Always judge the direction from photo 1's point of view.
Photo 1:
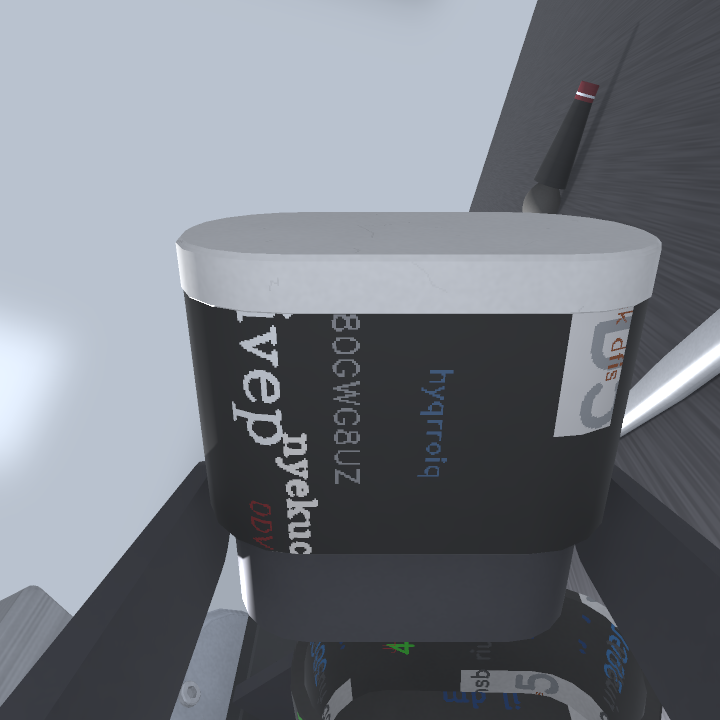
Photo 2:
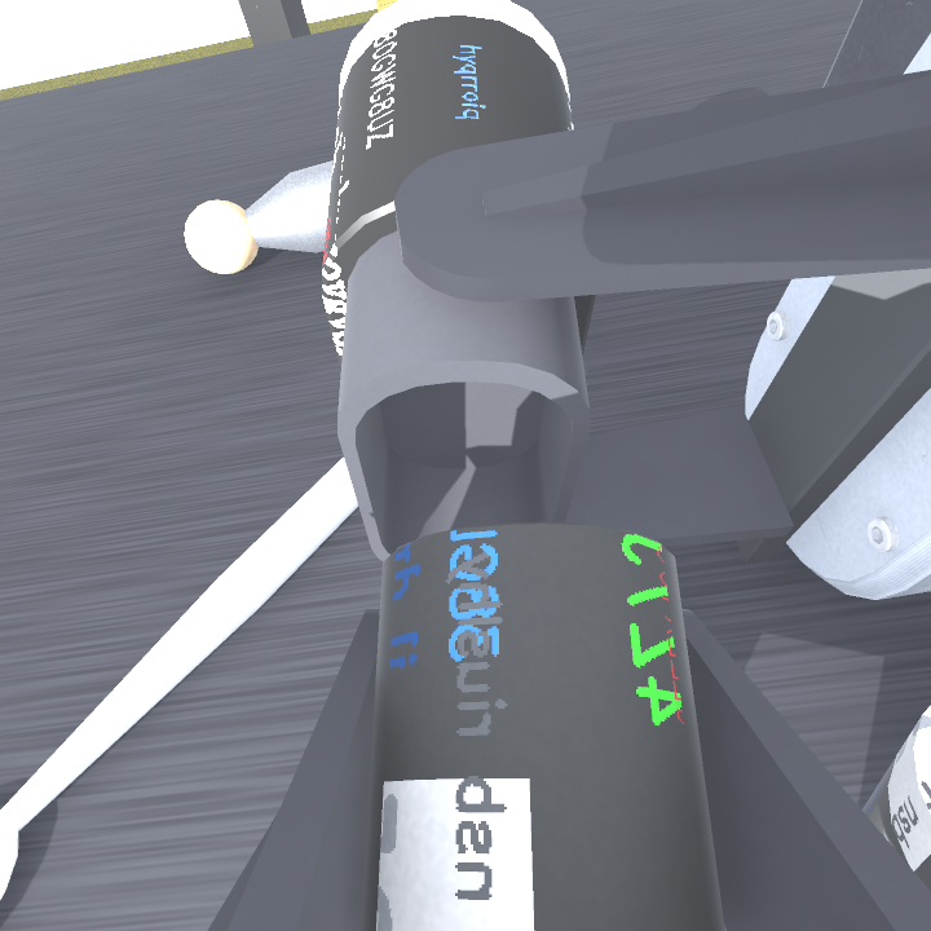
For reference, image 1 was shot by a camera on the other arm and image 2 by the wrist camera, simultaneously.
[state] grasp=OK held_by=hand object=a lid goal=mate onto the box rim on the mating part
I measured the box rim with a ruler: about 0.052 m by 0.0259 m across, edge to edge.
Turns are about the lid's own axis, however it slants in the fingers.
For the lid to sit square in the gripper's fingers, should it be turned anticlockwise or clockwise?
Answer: Anticlockwise
